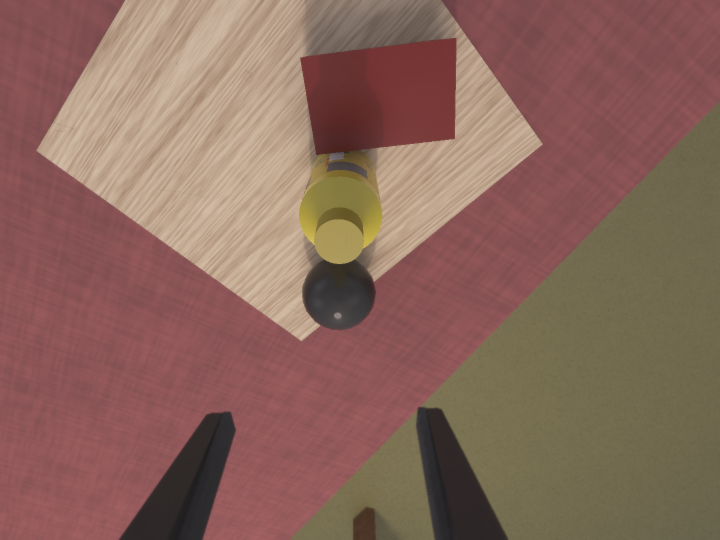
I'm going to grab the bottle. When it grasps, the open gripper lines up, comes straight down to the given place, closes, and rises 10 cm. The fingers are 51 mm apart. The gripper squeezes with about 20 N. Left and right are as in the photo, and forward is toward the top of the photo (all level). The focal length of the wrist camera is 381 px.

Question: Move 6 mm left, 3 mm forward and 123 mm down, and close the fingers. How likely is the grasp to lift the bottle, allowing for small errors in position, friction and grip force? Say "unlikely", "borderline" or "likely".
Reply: borderline

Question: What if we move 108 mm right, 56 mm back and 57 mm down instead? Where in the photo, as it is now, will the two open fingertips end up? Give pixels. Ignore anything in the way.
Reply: [508, 394] and [612, 392]

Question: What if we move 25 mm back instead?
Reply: [247, 472] and [410, 468]

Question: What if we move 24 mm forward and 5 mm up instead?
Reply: [211, 370] and [426, 365]

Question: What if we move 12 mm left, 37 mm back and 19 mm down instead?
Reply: [231, 443] and [368, 440]
